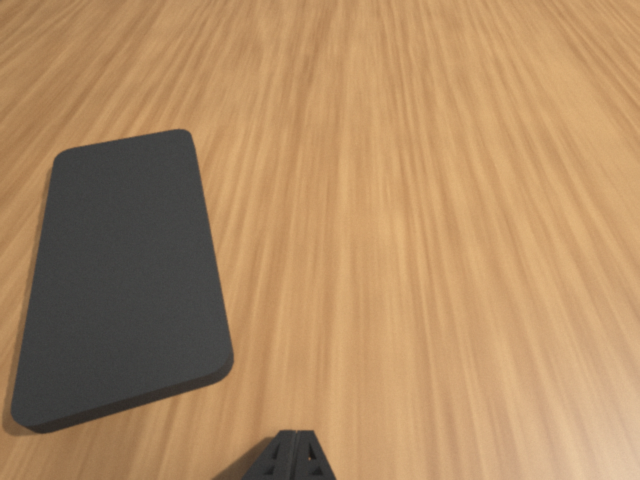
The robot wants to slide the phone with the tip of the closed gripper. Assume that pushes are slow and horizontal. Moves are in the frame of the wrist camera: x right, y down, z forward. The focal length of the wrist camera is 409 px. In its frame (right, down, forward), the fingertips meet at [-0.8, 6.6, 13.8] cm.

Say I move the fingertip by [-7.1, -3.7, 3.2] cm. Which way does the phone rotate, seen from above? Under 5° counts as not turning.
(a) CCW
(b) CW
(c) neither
b
